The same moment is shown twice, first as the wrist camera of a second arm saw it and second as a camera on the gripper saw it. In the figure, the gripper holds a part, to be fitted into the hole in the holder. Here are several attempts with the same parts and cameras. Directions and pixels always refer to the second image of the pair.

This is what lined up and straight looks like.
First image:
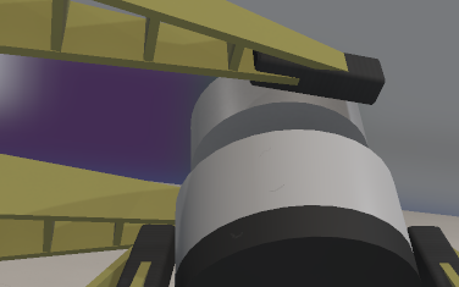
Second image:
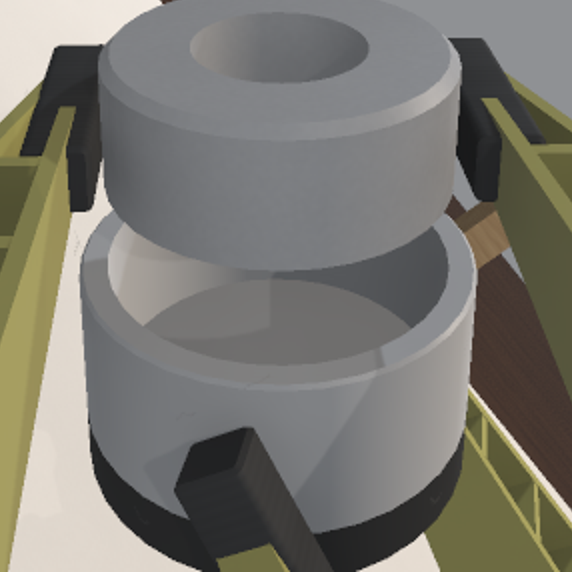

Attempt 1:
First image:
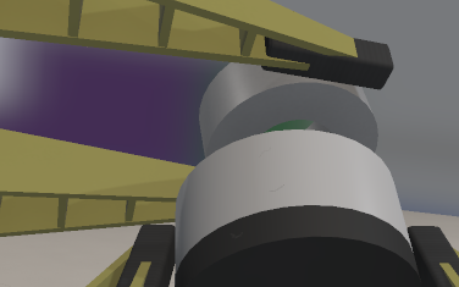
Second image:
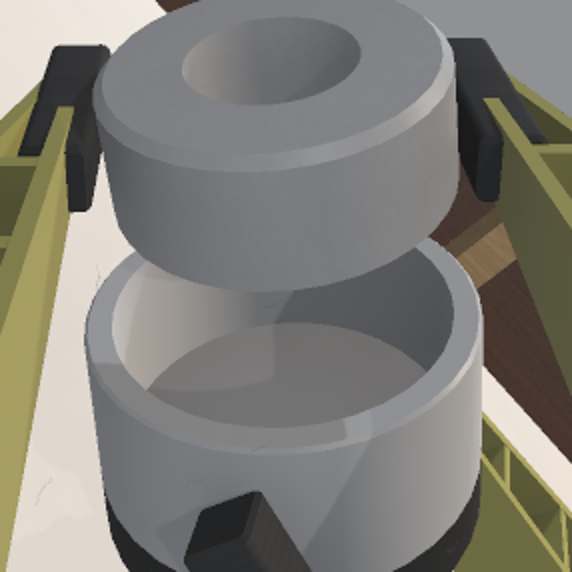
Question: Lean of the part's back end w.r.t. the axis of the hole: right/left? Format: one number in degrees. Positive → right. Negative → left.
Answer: -3.0
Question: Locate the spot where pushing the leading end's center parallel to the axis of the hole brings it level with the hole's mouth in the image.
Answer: (291, 288)
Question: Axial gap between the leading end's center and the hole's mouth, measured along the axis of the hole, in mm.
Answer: 15 mm
